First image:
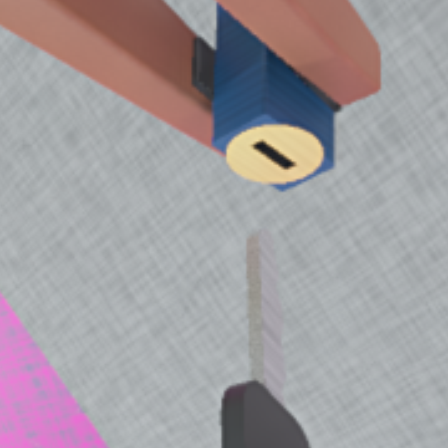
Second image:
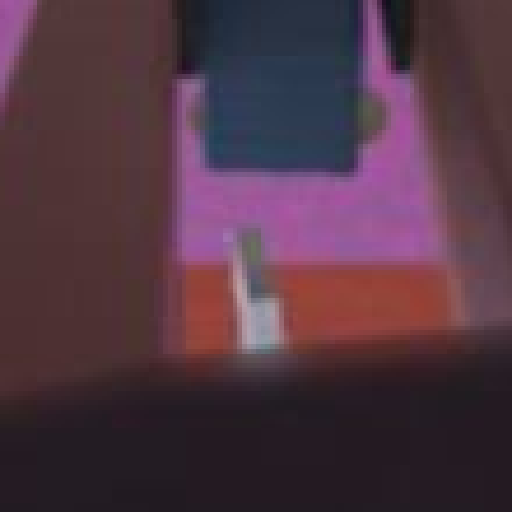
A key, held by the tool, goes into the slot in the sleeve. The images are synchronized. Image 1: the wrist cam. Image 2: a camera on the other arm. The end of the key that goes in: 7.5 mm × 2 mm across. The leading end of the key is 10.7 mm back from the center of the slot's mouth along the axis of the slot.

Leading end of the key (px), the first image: (263, 233)
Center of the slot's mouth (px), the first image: (274, 155)
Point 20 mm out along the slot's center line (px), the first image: (272, 283)
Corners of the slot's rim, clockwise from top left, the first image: (249, 145), (262, 139), (298, 164), (285, 170)
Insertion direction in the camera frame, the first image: [0.03, -0.95, 0.31]
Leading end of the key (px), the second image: (247, 235)
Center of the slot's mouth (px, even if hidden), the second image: (287, 112)
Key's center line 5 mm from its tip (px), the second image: (255, 297)
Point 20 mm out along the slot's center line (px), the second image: (289, 358)
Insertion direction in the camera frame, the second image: [-0.03, -0.92, -0.40]
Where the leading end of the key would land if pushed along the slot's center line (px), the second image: (245, 101)
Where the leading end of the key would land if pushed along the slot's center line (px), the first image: (264, 167)

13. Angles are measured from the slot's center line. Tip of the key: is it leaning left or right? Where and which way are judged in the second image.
Left.

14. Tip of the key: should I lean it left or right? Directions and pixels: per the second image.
Right.

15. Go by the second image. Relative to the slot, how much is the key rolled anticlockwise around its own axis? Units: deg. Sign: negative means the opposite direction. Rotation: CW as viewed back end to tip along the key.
-17

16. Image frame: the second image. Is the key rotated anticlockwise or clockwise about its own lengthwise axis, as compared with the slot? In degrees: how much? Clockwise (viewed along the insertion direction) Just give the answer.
Clockwise, 17 degrees

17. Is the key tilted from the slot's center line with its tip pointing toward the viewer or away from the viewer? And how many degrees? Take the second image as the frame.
Away, 3 degrees

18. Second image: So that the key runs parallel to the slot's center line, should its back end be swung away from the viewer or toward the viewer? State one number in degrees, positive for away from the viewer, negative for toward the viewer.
3

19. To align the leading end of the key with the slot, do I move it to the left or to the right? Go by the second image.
Right

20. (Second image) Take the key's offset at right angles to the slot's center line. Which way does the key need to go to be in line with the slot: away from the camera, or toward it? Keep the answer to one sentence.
It needs to go toward the camera.

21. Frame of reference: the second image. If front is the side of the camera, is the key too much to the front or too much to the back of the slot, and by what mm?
Too much to the back, 1.5 mm.
